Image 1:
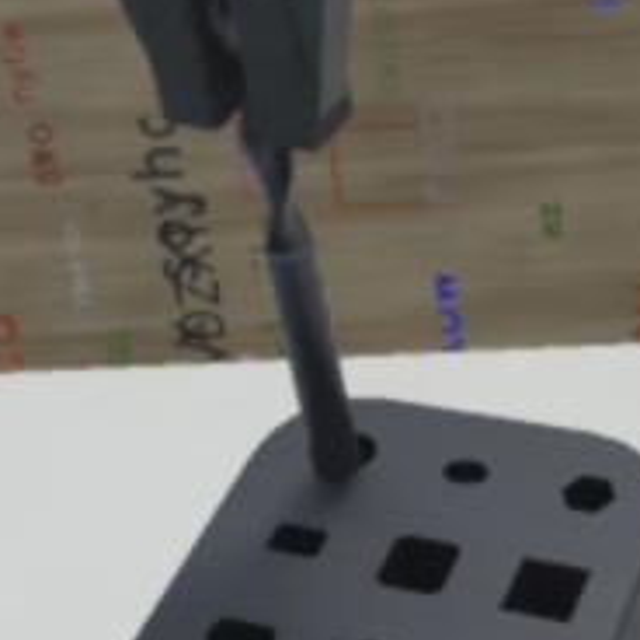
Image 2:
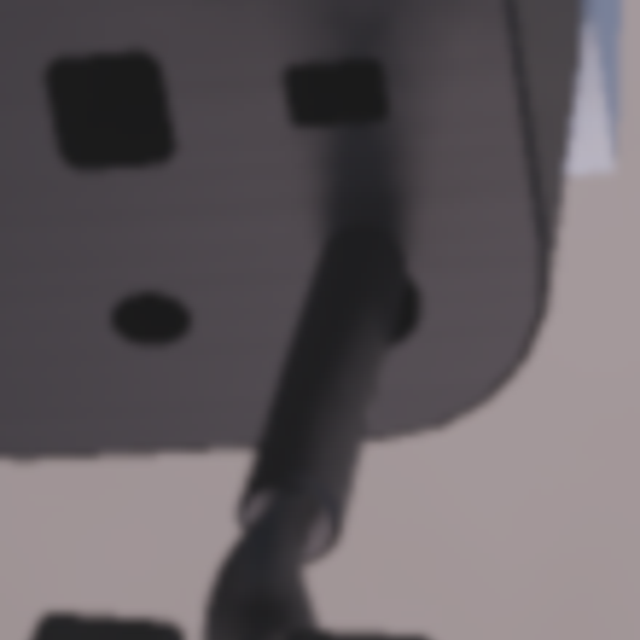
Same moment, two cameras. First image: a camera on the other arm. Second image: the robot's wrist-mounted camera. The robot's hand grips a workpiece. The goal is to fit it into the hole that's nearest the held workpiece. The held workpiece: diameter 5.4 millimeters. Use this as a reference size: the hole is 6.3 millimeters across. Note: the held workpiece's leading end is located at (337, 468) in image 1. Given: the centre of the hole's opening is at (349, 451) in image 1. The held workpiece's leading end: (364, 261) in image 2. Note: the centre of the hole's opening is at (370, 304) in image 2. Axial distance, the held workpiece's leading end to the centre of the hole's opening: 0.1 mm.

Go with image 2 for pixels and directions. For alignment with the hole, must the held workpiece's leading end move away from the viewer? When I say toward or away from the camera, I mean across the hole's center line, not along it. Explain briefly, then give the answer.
Image 2: leading end at (364, 261), hole at (370, 304)
Image 1: leading end at (337, 468), hole at (349, 451)
Let g be the gap along the axis, d the offset away from image 2's camera, and s the offset to the right in image 2
s ≈ -1.1 mm
In image 2 it looks -2.3 mm out along the axis: 0.45 g + 0.89 d + 0.01 s = -2.3
In image 1 it looks -1.5 mm out along the axis: 0.75 g + 0.38 d + 0.54 s = -1.5
Solving: g = 0.1 mm, d = -2.6 mm
=> Yes
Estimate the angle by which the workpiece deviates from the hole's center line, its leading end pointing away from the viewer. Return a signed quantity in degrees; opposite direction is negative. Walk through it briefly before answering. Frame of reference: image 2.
If it were straight, the workpiece would be seen about 26° from end-on
It's seen about 26° from end-on
Its back end leans 26 - 26 = 0°
=> 0
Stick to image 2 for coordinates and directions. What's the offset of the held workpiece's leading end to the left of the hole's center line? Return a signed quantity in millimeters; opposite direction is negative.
1.1
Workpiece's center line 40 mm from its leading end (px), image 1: (270, 165)
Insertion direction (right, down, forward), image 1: [0.15, 0.79, 0.60]
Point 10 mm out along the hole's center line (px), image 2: (349, 380)
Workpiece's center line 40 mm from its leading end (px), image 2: (259, 624)
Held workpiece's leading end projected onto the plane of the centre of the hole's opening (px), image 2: (364, 260)
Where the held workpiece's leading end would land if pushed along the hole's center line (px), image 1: (338, 469)
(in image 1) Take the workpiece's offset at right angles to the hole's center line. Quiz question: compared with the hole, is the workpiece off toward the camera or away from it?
Toward it
